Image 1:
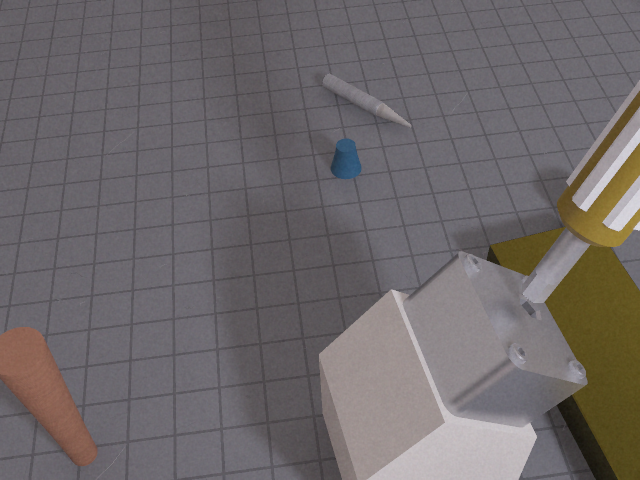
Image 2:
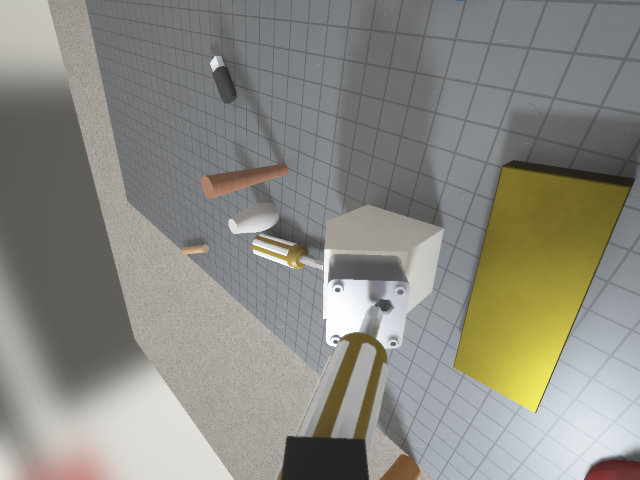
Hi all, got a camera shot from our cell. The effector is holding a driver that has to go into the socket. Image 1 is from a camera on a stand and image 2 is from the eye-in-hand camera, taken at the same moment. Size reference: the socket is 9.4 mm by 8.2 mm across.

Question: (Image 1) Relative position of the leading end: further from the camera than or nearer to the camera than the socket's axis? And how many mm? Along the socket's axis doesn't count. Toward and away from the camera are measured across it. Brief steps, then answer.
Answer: Image 1: leading end at (531, 295), socket at (530, 307)
Image 2: leading end at (375, 312), socket at (383, 306)
Let g be the gap along the axis, d the offset away from image 1's camera, and s the offset downward in image 1
s ≈ -2.8 mm
In image 1 it looks 3.0 mm out along the axis: 0.93 g + 0.36 d = 3.0
In image 2 it looks -5.1 mm across the axis (right is positive): 0.96 d + 0.27 s = -5.1
Solving: g = 5.0 mm, d = -4.5 mm
Final answer: 4.5 mm nearer

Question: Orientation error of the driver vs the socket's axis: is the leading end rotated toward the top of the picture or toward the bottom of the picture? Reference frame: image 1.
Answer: Down

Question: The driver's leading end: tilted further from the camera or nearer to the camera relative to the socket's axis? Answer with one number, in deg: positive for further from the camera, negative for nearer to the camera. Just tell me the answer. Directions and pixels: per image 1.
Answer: 12

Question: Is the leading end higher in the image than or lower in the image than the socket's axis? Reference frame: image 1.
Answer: Higher
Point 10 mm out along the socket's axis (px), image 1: (552, 290)
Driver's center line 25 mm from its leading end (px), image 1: (572, 242)
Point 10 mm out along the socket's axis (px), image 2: (386, 318)
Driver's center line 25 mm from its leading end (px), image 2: (365, 340)
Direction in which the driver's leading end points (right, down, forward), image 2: [0.32, -0.36, 0.88]
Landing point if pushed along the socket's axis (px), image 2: (374, 306)
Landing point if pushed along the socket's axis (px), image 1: (521, 303)

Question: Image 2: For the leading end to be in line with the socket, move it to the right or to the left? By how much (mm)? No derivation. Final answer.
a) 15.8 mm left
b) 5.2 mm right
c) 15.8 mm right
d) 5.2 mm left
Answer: b

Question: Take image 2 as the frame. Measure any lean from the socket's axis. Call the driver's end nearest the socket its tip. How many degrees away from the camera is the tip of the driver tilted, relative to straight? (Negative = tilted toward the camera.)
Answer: 8°

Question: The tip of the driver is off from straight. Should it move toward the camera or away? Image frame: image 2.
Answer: toward
